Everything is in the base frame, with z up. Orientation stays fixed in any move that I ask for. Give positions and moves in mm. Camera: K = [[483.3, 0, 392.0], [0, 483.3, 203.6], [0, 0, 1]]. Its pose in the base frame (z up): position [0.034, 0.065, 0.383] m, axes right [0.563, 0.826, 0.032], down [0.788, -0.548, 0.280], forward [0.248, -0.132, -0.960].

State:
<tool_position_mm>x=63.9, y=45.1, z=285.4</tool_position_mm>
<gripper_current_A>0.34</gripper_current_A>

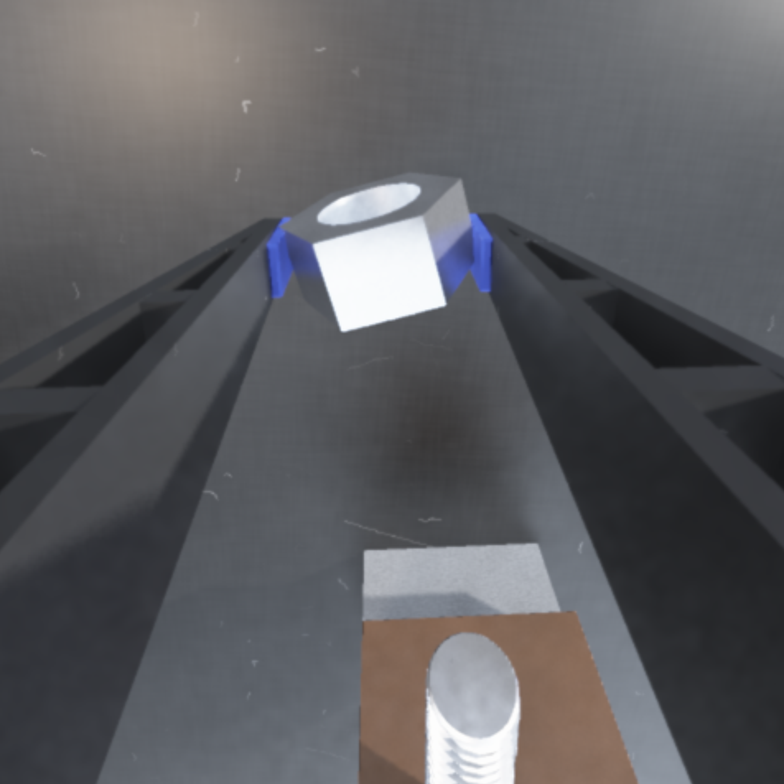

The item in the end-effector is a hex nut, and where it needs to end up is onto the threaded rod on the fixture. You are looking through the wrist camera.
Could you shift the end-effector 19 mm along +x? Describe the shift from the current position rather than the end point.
x=19.0, y=0.0, z=0.0
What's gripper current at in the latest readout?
0.34 A
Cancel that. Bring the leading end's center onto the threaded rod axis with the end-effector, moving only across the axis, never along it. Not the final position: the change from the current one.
x=8.5, y=12.8, z=21.5
